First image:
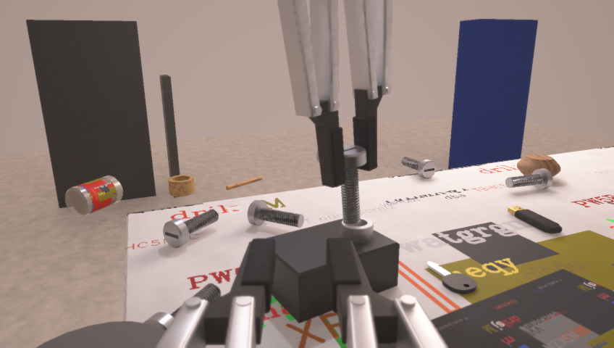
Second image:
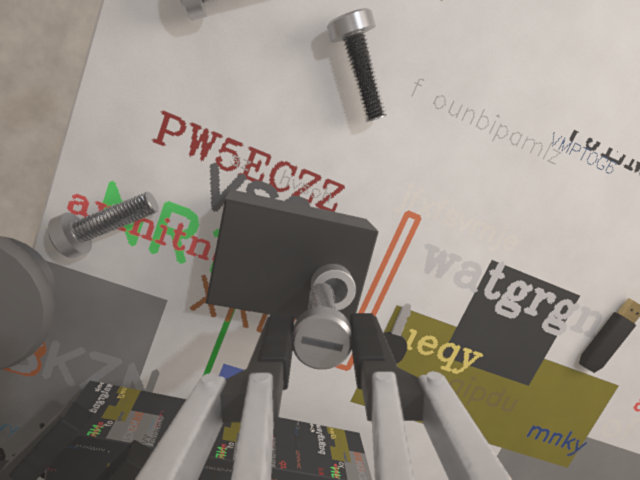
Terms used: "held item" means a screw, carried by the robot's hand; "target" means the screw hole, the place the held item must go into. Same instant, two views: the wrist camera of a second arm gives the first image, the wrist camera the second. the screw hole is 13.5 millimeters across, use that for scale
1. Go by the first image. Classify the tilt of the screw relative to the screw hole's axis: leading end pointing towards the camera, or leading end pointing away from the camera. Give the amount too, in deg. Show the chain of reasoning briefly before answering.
If it were straight, the screw would be seen about 67° from end-on
It's seen about 63° from end-on
Its back end leans 67 - 63 = 4° towards the camera, so its leading end points away from the camera
Final answer: Away, 4°
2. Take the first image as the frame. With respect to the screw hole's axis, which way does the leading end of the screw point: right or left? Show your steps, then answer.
Leading end at (351, 221)
30 mm back along its center line: (349, 179)
If it were straight, that would be at (352, 178)
The difference has a component of 3.1 px left
At about 1.56 px/mm, that's 3.1 / 1.56 = 2.0 mm
Its back end leans asin(2.0 / 30) = 4° that way, so its leading end points right
Final answer: Right
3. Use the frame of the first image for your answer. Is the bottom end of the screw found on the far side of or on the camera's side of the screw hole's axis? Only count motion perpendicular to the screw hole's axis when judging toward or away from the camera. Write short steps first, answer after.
The first image: leading end at (351, 221), screw hole at (357, 222)
The second image: leading end at (321, 293), screw hole at (334, 290)
Let g be the gap along the axis, d the offset away from the first image's camera, and s the offset to the right in the first image
s ≈ -3.8 mm
In the first image it looks 0.4 mm out along the axis: 0.92 g + 0.39 d = 0.4
In the second image it looks -6.1 mm across the axis (right is positive): 0.94 d + 0.35 s = -6.1
Solving: g = 2.6 mm, d = -5.1 mm
Final answer: Camera's side
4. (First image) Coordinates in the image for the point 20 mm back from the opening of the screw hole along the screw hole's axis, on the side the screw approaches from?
(358, 194)
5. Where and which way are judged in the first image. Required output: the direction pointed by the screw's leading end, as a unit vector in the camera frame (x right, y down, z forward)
[0.09, 0.94, 0.32]
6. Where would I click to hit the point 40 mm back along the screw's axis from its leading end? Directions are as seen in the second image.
(322, 331)
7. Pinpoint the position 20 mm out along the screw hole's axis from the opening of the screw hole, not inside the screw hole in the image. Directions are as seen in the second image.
(340, 307)
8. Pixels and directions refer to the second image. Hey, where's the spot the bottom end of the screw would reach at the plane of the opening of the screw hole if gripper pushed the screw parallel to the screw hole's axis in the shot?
(321, 291)
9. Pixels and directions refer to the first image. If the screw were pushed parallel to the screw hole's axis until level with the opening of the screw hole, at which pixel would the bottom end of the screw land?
(351, 225)
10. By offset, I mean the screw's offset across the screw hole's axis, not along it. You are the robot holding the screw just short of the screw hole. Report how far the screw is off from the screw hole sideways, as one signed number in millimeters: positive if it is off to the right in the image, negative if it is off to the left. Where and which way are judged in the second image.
-6.1 mm
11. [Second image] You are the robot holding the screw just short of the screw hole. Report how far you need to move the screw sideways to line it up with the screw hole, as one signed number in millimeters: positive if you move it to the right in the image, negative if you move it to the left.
+6.1 mm
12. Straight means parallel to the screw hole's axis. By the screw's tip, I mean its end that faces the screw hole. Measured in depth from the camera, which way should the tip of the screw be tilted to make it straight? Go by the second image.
Toward the camera
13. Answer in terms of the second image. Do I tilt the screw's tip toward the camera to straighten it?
Yes.
